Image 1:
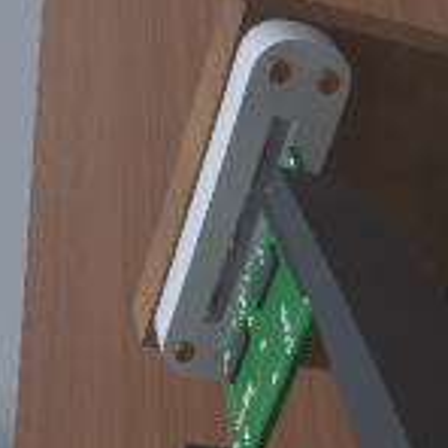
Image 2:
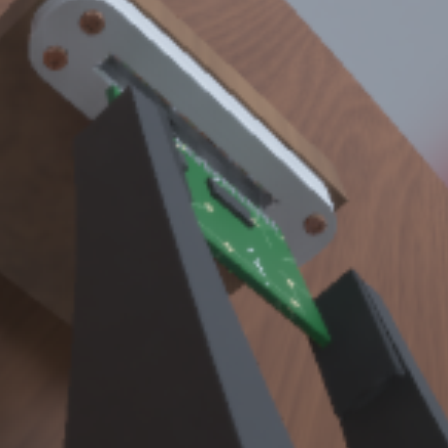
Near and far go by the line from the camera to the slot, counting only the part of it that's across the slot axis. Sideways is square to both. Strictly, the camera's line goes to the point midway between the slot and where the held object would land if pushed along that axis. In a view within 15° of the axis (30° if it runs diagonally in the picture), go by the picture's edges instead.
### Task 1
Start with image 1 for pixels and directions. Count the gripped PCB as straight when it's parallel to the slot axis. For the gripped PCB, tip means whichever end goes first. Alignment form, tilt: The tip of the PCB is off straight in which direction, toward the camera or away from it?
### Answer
The tip is off straight by 3° away from the camera.
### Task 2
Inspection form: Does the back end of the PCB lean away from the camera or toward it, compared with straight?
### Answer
The back end leans 3° toward the camera.
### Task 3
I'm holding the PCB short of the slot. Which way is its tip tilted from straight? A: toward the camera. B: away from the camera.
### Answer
B
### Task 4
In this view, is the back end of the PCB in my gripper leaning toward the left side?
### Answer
Yes
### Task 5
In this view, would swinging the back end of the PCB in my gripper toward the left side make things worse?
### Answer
Yes
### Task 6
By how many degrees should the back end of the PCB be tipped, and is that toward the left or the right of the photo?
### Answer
5°, toward the right.
